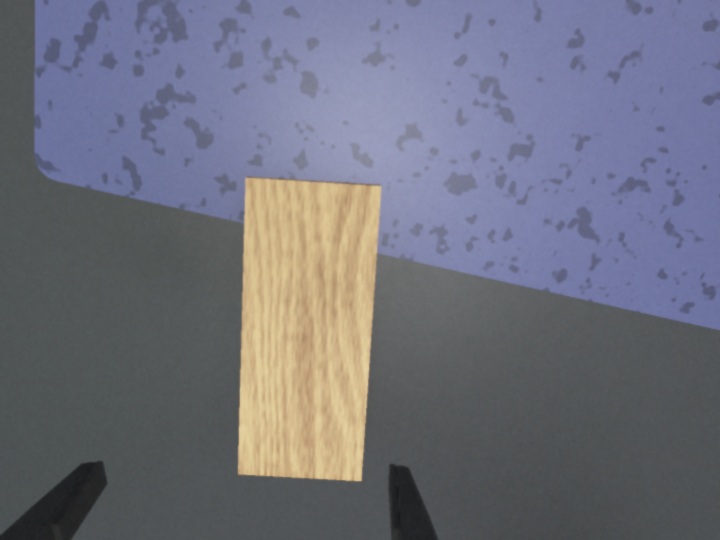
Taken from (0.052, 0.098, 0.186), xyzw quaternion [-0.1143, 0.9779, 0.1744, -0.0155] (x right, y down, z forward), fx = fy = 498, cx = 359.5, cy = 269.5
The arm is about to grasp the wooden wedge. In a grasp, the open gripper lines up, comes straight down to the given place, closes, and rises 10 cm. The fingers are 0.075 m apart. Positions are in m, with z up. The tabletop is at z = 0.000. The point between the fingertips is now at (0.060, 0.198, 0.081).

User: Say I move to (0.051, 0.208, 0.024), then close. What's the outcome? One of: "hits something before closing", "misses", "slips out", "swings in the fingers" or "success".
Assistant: misses

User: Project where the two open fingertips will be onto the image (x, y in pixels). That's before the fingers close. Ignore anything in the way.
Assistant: (199, 387) and (396, 389)
